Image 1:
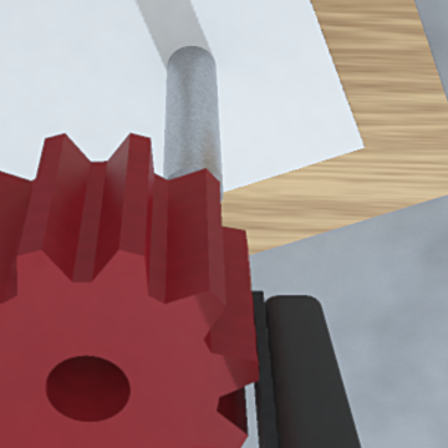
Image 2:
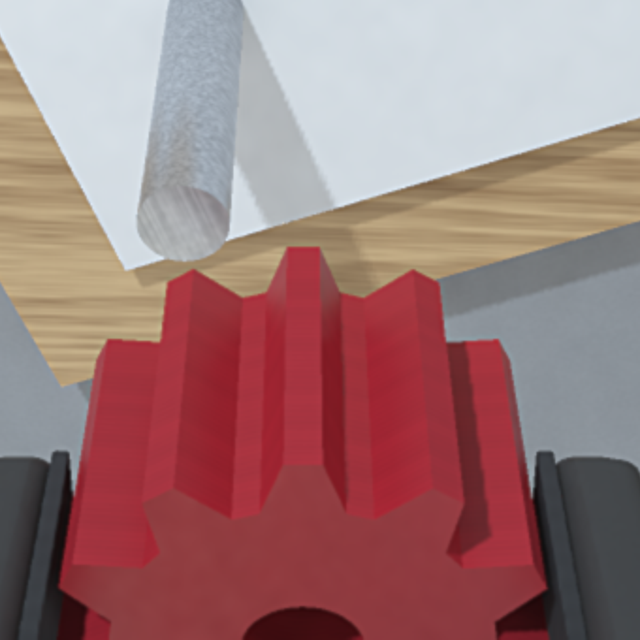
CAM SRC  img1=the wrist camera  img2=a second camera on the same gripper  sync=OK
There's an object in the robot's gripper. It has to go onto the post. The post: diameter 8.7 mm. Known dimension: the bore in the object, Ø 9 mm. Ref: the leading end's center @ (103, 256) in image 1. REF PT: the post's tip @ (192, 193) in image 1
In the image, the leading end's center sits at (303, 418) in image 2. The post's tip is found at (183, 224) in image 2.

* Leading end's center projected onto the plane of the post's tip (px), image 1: (113, 167)
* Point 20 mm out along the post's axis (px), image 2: (166, 376)
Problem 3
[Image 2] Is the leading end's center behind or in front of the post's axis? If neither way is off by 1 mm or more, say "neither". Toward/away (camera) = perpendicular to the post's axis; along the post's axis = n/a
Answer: Behind
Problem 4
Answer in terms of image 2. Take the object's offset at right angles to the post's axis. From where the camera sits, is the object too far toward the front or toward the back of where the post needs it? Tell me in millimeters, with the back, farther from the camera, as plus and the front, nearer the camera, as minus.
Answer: +3.7 mm
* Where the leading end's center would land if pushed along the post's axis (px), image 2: (303, 261)
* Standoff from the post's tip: 20.2 mm
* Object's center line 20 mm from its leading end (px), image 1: (89, 372)
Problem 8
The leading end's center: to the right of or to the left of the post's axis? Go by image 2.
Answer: Right
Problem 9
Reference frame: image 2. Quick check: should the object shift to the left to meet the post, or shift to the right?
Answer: It should shift to the left.
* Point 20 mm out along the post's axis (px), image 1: (193, 283)
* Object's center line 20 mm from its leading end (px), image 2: (302, 621)
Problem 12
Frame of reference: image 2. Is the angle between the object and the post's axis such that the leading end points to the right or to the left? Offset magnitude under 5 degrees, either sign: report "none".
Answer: none
